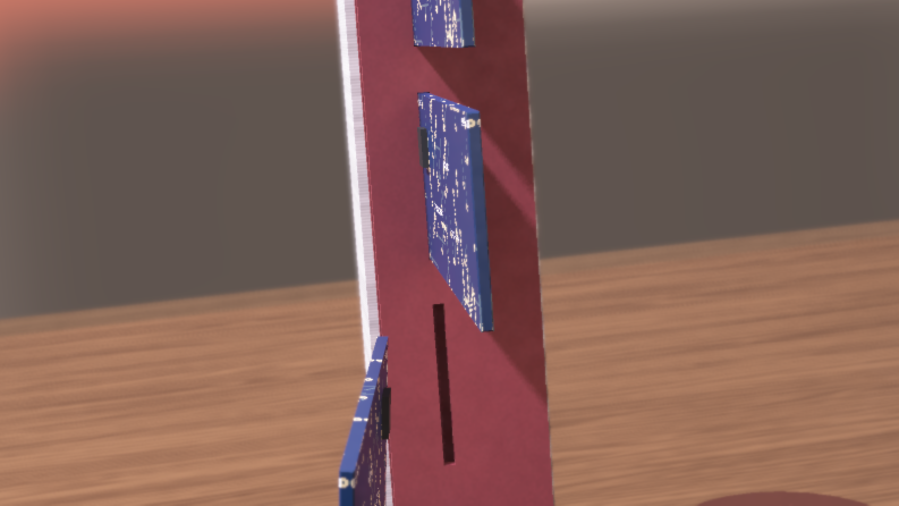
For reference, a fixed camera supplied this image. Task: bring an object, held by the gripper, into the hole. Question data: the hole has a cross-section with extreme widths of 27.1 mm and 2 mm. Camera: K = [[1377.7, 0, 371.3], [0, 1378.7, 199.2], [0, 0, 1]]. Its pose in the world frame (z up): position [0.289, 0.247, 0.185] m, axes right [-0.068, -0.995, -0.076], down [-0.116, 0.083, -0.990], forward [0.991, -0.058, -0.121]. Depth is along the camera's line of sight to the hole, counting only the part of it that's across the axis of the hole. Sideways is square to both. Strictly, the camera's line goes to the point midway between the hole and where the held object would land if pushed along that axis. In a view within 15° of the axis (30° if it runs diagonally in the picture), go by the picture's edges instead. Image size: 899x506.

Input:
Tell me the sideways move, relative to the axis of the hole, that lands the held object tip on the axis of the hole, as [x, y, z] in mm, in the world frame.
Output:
[0.0, -11.9, -0.6]

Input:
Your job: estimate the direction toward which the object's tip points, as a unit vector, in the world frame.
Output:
[0.99, -0.13, -0.01]

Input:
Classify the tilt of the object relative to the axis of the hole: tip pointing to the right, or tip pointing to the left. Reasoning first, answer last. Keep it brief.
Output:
Tip at (381, 425)
30 mm back along its center line: (367, 492)
If it were straight, that would be at (399, 491)
The difference has a component of 30.3 px to the left
At about 7.97 px/mm, that's 30.3 / 7.97 = 3.8 mm
Its tail end leans asin(3.8 / 30) = 7° that way, so its tip points to the right
=> Right

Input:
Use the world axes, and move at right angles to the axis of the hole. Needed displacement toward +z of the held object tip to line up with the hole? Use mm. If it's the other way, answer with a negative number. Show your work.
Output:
Move to the right ≈ 11.3 mm, along [0.00, -0.96, 0.27]
Move away from the viewer ≈ 3.9 mm, along [0.00, -0.27, -0.96]
z: 11.3 × 0.27 + 3.9 × -0.96 = -0.7 mm
=> -0.7

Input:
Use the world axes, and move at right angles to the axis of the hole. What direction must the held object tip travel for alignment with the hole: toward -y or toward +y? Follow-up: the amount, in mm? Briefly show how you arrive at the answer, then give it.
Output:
Move to the right ≈ 11.3 mm, along [0.00, -0.96, 0.27]
Move away from the viewer ≈ 3.9 mm, along [0.00, -0.27, -0.96]
y: 11.3 × -0.96 + 3.9 × -0.27 = -11.9 mm
=> -y, 11.9 mm

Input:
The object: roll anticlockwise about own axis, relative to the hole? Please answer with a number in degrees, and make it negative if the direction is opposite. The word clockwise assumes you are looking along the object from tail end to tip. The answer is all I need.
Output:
-5
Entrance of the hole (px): (444, 385)
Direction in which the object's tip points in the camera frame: [0.07, -0.12, 0.99]
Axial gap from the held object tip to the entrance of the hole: 21.8 mm
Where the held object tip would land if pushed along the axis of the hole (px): (371, 388)
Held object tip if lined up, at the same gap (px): (461, 421)
